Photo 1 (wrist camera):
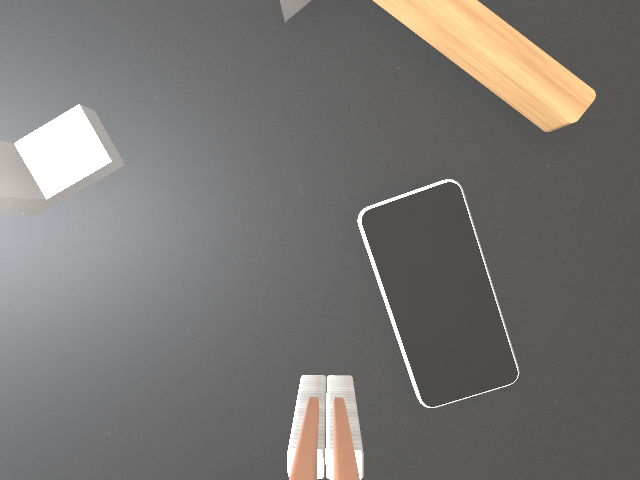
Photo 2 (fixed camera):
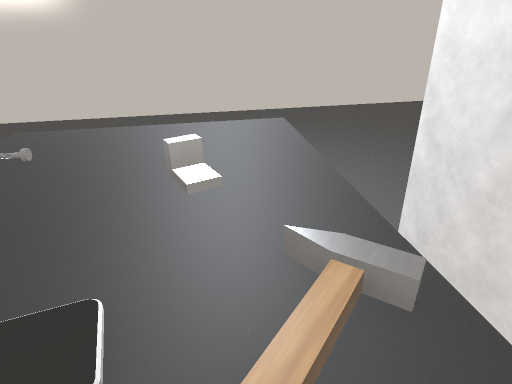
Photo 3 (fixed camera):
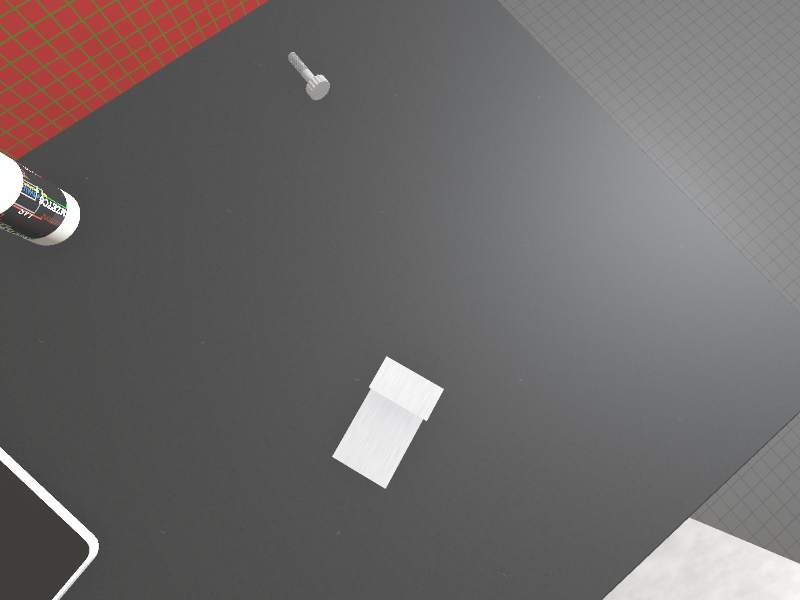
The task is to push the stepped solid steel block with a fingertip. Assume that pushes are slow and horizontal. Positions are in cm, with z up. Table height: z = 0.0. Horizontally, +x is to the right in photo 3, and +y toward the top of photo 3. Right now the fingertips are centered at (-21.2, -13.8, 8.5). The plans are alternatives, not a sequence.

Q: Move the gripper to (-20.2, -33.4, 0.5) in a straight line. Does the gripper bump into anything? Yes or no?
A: Yes

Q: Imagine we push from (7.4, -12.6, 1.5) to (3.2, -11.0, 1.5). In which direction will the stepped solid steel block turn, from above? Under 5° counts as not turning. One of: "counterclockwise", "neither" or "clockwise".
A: counterclockwise

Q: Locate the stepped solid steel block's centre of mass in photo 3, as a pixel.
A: (394, 407)
